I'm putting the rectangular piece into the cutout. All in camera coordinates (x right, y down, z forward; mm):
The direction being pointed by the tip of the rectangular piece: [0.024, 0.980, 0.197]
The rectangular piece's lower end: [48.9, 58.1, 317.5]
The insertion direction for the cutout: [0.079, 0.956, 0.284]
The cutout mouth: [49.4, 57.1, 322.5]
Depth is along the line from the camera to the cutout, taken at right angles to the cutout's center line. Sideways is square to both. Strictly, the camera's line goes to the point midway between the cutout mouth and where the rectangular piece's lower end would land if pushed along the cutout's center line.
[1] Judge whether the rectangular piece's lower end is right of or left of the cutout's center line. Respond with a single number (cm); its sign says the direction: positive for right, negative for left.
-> 0.02

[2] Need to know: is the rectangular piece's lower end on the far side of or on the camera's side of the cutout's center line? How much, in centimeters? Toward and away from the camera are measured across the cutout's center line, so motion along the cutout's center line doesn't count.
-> camera's side, 0.51 cm

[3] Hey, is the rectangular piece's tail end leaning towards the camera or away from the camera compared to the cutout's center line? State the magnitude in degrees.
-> away, 5.6 degrees

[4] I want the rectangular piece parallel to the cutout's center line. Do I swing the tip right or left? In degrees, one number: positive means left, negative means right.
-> -2.4
